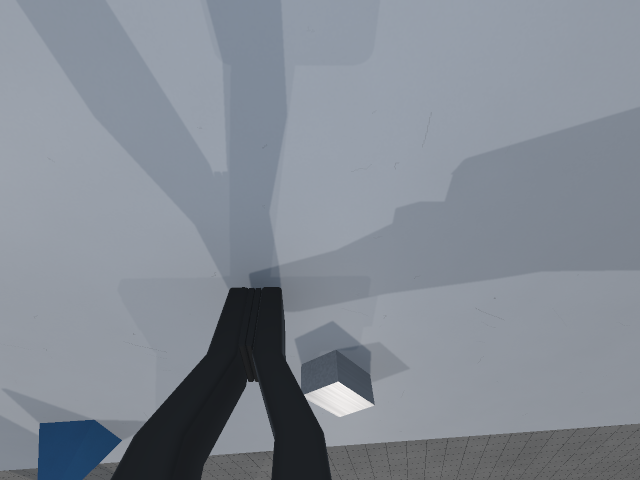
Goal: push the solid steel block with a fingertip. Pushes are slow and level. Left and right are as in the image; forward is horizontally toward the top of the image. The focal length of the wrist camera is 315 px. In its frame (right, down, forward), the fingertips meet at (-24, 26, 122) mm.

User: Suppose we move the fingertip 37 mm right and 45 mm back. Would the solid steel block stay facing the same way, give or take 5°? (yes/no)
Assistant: no

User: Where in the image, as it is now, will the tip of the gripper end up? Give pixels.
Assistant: (347, 365)

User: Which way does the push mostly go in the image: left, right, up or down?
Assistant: right

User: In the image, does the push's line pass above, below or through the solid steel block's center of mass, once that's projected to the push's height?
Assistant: Above it
